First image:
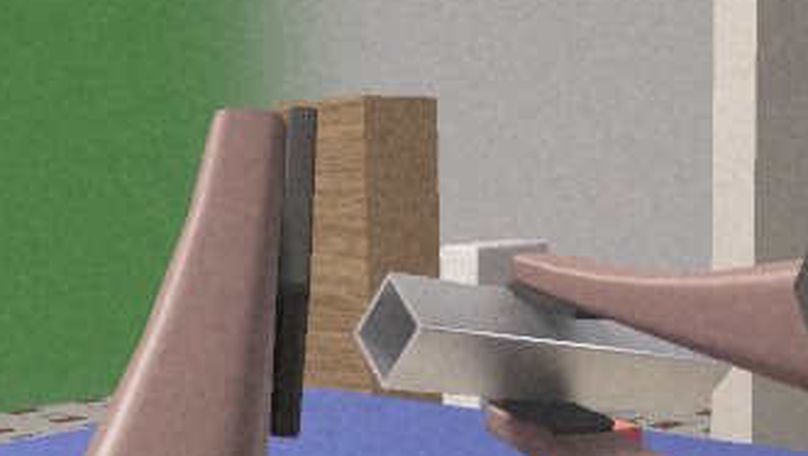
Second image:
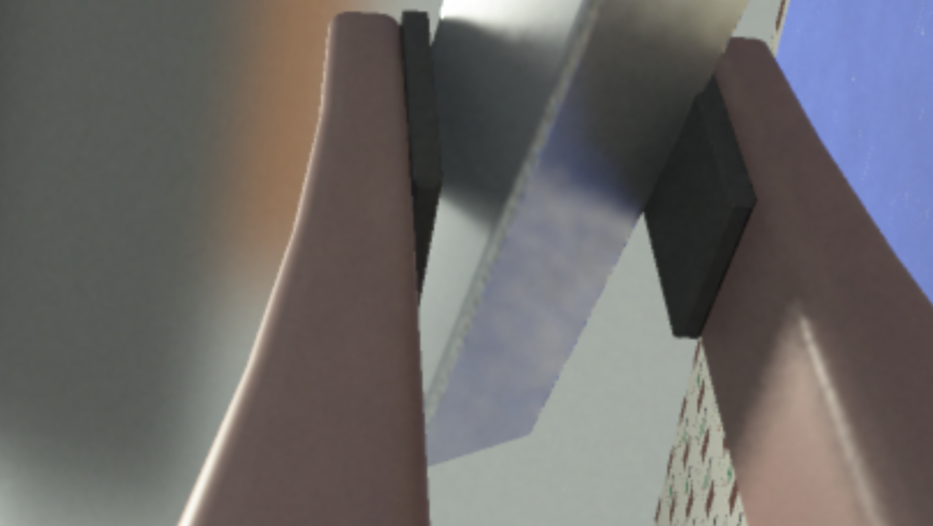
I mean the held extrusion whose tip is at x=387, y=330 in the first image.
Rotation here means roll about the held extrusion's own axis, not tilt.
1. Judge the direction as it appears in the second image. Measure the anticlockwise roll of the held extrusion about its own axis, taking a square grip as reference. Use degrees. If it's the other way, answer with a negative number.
+26
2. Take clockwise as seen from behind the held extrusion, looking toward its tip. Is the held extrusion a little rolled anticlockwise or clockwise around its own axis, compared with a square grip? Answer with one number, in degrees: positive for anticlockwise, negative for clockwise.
+26
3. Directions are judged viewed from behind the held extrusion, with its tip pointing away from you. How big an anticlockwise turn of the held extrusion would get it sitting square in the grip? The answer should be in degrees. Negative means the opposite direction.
-26
